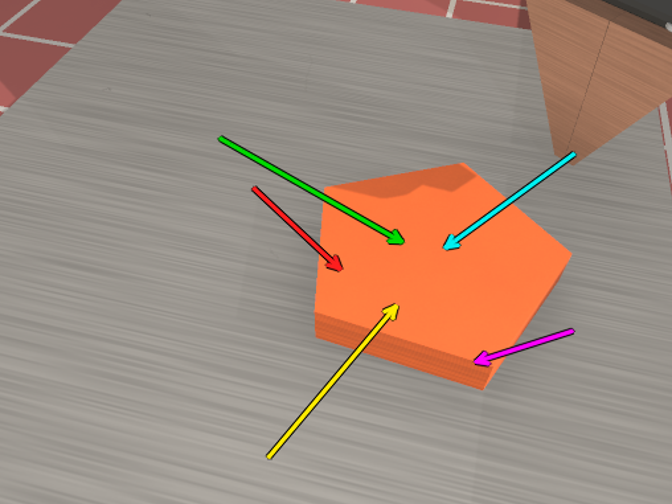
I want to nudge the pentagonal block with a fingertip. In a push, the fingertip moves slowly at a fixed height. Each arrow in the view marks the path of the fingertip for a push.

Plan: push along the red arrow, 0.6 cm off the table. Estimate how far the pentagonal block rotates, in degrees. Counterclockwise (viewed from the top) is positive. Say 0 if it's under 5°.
15
